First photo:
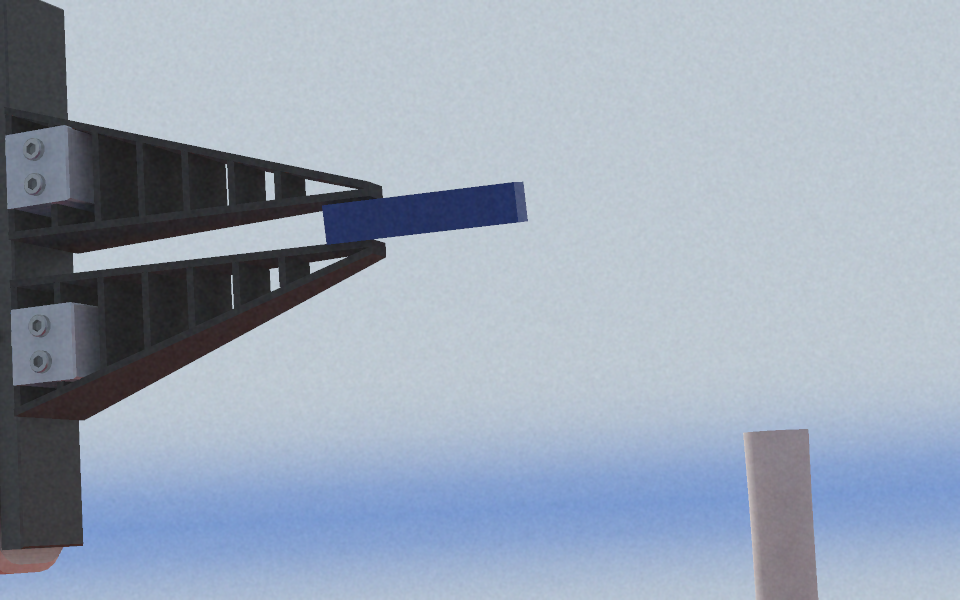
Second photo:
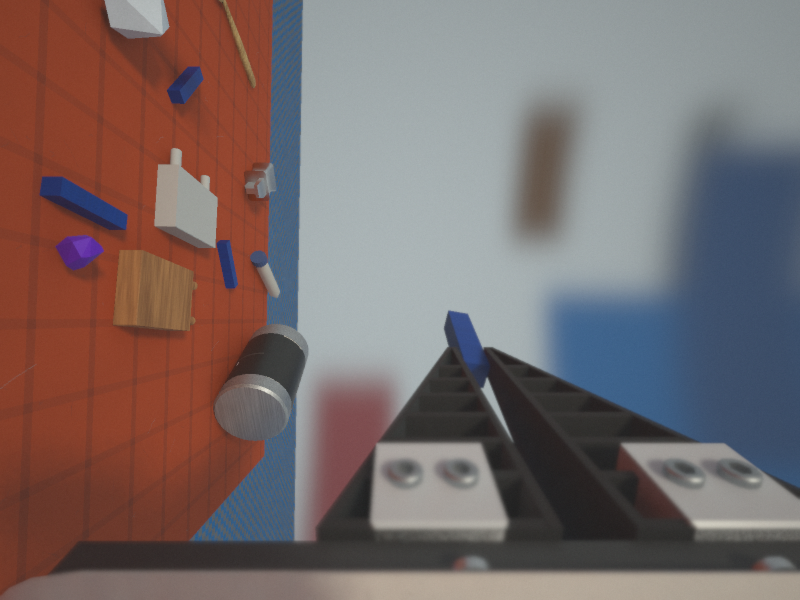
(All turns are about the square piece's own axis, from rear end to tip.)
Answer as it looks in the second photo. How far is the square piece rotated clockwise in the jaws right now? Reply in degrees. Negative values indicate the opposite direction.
10

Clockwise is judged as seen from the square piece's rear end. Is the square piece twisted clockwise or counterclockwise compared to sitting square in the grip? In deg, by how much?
Clockwise, 10°

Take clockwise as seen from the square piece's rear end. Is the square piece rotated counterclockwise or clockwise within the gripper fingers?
Clockwise
